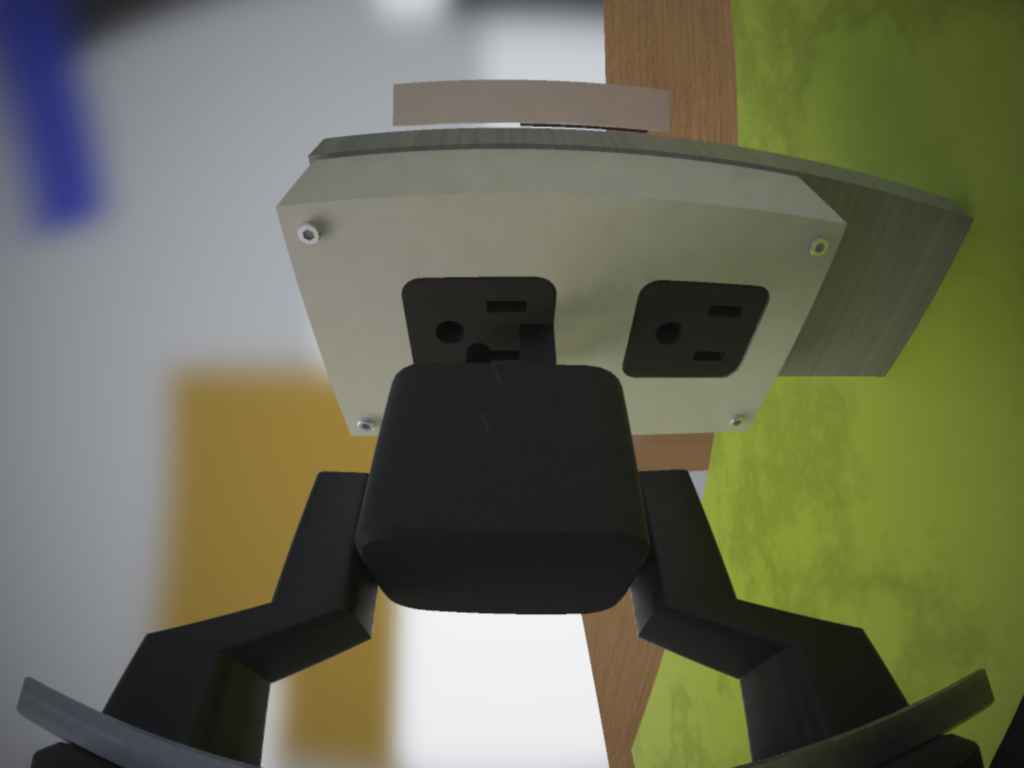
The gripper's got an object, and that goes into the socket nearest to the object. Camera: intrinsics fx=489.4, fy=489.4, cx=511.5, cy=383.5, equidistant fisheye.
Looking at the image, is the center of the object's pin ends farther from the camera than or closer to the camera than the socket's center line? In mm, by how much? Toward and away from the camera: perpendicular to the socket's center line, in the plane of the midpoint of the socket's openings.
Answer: 2.2 mm farther
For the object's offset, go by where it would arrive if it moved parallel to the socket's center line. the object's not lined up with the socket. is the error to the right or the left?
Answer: to the right
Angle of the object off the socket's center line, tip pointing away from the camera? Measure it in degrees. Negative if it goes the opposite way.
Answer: 2
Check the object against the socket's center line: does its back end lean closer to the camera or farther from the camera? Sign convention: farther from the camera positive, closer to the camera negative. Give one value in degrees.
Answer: -2
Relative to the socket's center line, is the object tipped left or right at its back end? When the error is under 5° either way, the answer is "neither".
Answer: neither
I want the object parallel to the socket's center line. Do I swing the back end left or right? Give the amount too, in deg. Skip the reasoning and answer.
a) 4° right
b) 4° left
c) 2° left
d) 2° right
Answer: d
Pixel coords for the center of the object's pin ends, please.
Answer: x=508, y=350
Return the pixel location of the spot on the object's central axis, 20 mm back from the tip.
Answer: x=506, y=429
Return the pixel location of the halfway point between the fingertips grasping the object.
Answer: x=503, y=499
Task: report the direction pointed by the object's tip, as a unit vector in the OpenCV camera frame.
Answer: [0.02, -0.71, 0.71]
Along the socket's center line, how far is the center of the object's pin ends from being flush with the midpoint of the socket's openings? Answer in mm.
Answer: 2.9 mm
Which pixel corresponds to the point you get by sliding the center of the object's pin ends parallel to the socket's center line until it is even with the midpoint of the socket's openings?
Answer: x=508, y=340
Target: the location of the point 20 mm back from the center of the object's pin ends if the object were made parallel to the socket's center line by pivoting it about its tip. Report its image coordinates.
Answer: x=510, y=432
